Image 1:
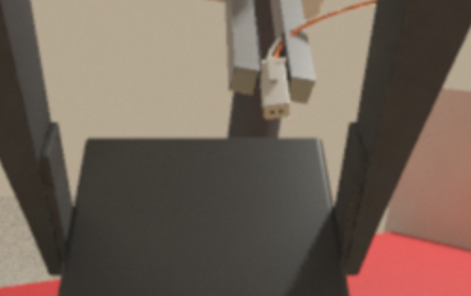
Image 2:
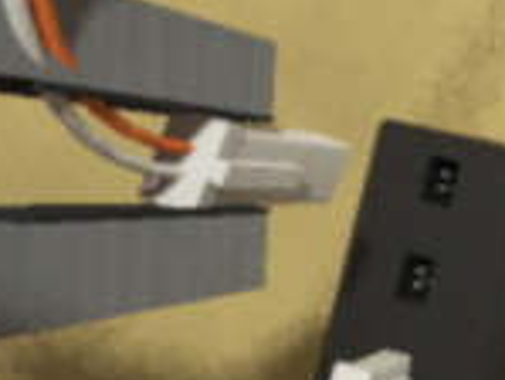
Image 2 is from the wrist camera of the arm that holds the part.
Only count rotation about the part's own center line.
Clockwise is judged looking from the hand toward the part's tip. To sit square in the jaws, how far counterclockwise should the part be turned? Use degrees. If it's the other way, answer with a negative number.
19

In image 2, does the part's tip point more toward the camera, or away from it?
Away

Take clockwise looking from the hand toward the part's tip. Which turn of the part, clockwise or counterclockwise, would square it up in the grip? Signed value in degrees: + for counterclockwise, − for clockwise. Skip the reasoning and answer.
19

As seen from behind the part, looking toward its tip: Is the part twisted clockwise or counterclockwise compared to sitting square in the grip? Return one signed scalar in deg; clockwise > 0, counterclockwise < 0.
19
